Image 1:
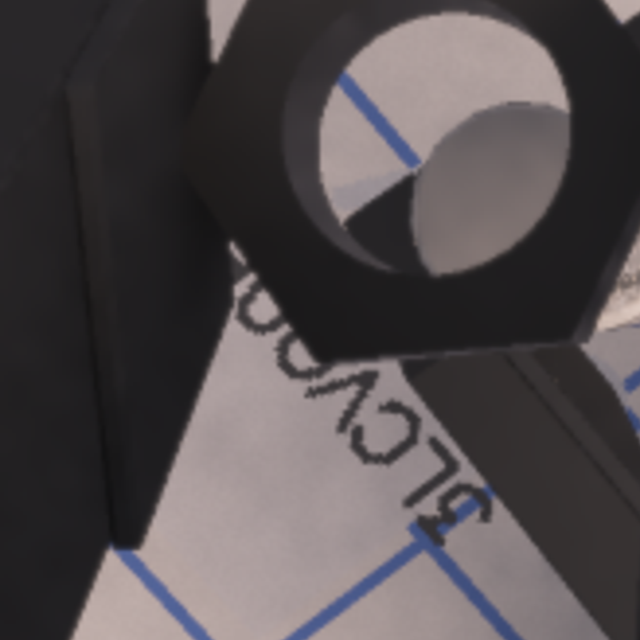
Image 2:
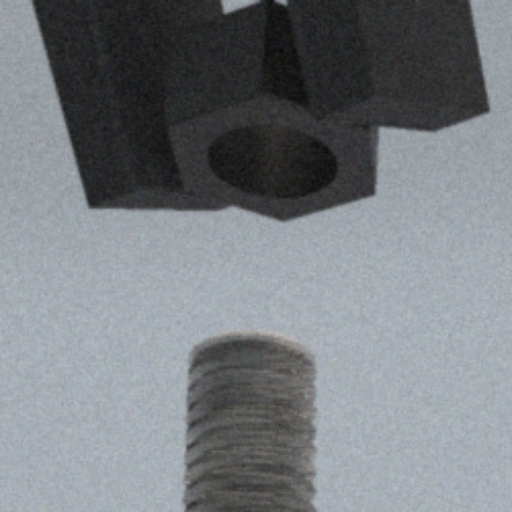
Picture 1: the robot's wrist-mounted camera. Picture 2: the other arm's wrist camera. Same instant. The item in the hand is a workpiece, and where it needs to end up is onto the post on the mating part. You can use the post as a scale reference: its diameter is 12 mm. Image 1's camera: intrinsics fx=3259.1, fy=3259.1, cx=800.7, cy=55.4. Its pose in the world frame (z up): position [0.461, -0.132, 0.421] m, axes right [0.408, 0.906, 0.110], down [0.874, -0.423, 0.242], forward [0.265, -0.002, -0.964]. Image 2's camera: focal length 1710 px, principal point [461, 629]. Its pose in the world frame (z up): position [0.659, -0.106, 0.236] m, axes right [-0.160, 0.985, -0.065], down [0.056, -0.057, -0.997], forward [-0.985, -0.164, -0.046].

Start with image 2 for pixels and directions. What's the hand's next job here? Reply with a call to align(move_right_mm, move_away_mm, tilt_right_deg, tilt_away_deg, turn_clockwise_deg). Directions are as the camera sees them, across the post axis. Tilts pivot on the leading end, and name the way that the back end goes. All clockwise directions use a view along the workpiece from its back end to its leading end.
align(-1.5, -1.9, -3, 0, 0)
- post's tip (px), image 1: [519, 211]
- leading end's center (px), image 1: [453, 147]
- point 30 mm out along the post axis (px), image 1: [427, 194]
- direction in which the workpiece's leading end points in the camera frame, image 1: [0.01, 0.10, 0.99]
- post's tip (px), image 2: [252, 357]
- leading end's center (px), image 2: [272, 163]
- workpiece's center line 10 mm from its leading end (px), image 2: [279, 73]
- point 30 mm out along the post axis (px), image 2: [259, 75]
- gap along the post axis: 21.6 mm
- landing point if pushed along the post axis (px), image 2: [268, 367]
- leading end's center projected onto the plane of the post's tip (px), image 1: [516, 165]
